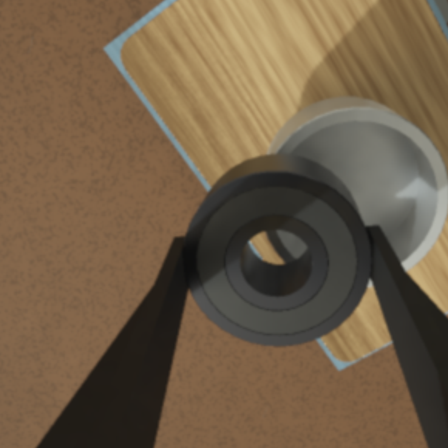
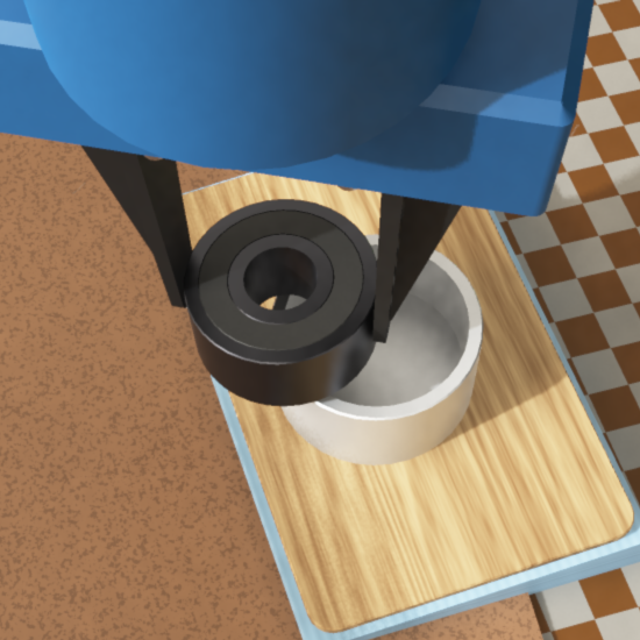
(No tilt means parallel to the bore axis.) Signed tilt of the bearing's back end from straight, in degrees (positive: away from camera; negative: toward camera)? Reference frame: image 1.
-2°

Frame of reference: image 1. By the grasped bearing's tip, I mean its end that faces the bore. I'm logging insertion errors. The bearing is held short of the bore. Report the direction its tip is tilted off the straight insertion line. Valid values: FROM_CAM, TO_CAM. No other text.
FROM_CAM

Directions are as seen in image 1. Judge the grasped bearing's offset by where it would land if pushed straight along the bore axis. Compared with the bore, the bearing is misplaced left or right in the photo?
Left

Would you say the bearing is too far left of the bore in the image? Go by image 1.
Yes

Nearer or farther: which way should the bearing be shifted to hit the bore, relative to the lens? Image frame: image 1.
Nearer

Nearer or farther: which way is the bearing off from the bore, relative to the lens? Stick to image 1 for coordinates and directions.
Farther
